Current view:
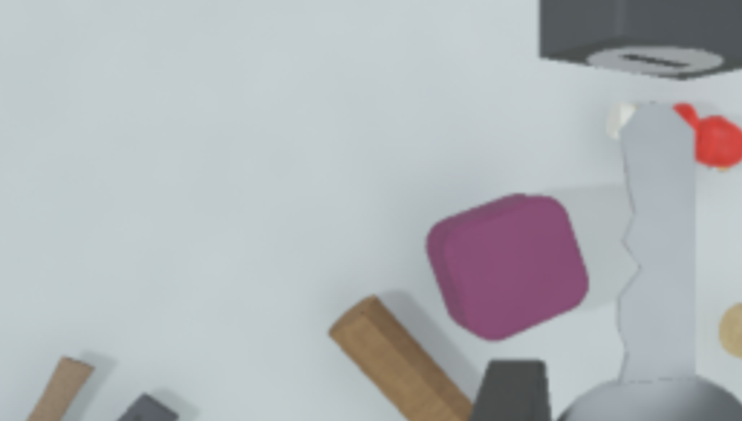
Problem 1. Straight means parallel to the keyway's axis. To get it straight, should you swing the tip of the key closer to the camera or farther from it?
farther
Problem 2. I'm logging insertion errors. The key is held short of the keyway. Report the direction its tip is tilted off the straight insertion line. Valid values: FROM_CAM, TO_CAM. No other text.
TO_CAM
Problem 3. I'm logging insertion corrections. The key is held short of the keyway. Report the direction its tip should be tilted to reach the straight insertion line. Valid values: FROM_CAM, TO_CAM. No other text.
FROM_CAM
